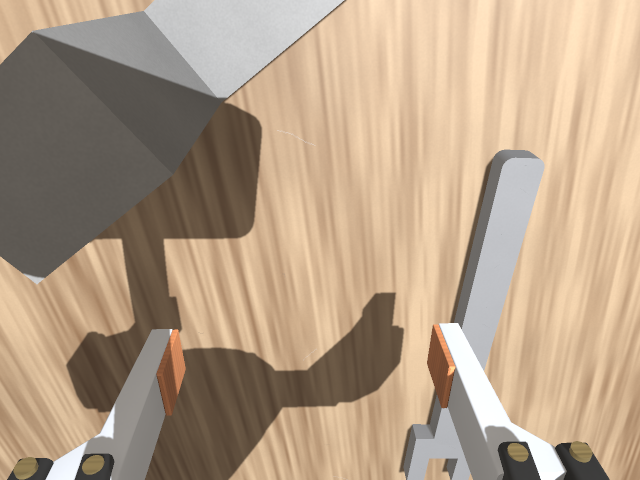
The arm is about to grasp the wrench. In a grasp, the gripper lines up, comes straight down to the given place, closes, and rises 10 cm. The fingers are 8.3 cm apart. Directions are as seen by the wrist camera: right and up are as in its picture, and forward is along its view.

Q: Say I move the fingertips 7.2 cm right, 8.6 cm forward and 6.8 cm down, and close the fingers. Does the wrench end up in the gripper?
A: Yes.

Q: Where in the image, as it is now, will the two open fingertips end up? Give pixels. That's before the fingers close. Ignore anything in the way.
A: (369, 440) and (527, 436)

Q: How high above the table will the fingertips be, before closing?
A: 0.5 cm

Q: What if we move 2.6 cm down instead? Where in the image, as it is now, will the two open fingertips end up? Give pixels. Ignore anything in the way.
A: (182, 427) and (429, 420)

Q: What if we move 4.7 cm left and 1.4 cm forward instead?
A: (65, 340) and (293, 336)

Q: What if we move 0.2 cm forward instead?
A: (184, 347) and (427, 342)

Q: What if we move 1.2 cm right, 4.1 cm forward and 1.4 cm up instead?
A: (238, 292) and (433, 288)

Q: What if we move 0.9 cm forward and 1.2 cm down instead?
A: (189, 378) and (423, 373)

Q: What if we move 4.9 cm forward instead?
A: (215, 321) and (403, 318)

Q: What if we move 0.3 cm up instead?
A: (182, 341) and (429, 336)
